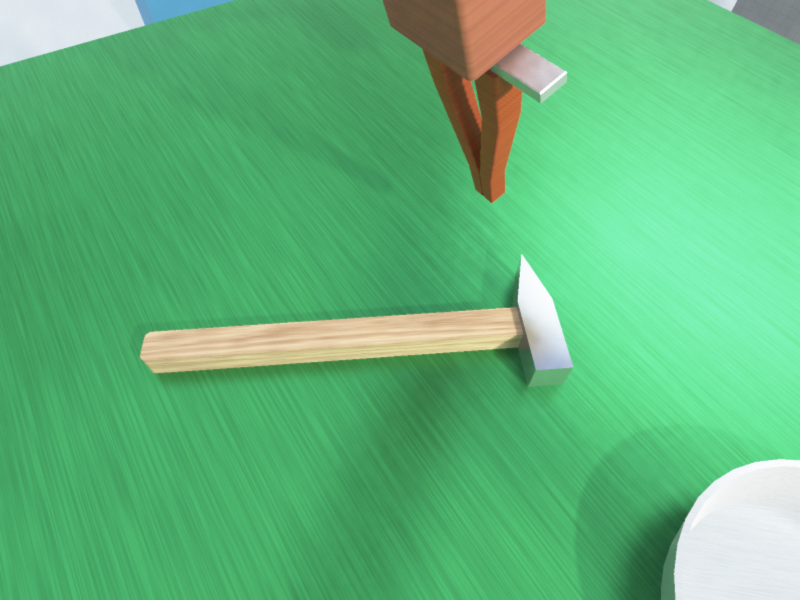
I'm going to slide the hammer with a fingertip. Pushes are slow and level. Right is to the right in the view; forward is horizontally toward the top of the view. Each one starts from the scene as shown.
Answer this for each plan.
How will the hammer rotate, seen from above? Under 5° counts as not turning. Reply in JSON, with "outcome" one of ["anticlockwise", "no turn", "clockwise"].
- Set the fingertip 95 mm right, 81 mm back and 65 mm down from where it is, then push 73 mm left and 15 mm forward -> {"outcome": "no turn"}
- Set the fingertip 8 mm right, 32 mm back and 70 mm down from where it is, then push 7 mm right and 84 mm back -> {"outcome": "anticlockwise"}
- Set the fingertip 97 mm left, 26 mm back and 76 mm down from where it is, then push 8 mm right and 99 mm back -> {"outcome": "anticlockwise"}
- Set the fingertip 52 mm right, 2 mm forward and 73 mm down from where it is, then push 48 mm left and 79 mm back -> {"outcome": "anticlockwise"}
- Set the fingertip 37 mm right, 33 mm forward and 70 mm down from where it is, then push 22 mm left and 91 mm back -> {"outcome": "no turn"}
